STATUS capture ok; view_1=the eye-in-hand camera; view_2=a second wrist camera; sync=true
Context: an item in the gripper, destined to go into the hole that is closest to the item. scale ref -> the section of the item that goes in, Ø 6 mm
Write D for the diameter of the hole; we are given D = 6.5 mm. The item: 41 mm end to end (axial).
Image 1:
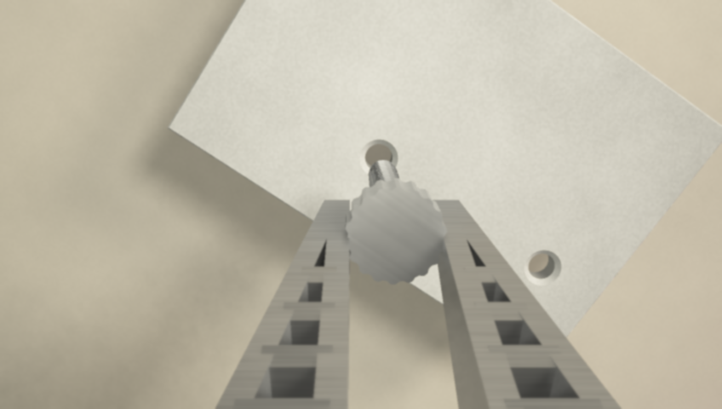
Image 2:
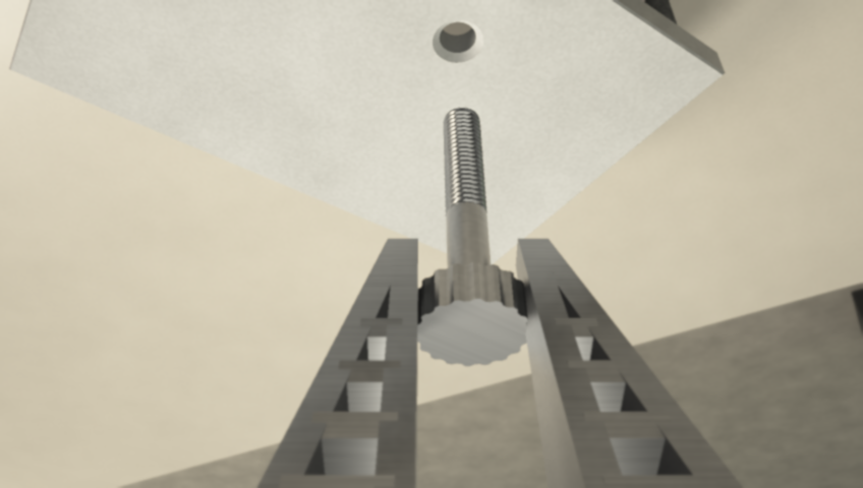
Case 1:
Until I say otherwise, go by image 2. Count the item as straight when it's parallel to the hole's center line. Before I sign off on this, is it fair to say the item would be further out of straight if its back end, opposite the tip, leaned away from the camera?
No

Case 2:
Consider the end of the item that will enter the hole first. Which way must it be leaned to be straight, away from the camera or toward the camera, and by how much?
Toward the camera, 3°
